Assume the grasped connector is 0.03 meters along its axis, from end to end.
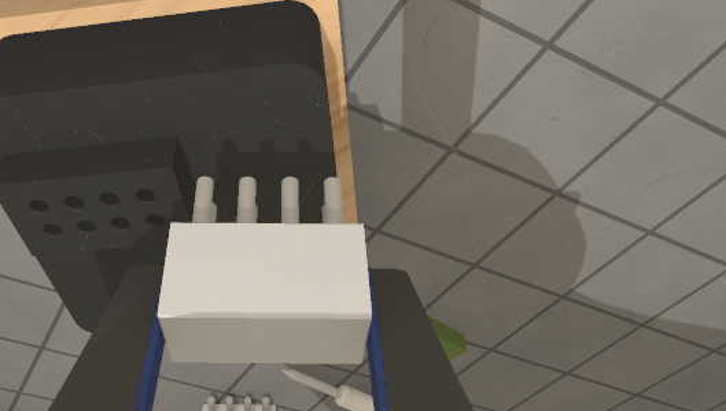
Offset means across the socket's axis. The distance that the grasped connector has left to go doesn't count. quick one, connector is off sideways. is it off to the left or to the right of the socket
to the right
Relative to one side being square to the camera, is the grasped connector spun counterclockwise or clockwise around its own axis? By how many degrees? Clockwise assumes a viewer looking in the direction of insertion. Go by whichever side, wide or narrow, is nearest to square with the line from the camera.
counterclockwise, 2°
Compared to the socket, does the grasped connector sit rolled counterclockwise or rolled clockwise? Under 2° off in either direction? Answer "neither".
clockwise
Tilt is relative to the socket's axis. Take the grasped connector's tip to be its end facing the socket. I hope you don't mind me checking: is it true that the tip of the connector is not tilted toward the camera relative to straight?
No
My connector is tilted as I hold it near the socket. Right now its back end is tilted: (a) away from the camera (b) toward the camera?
a
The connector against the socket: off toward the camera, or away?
toward the camera
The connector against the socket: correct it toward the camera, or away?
away
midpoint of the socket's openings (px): (97, 214)
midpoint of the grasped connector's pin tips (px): (269, 194)
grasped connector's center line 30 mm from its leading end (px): (265, 340)
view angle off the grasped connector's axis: 52°
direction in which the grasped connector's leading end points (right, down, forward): [0.01, -0.74, 0.67]
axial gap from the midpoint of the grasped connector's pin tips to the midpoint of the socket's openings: 0.0100 m
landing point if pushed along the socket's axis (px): (269, 159)
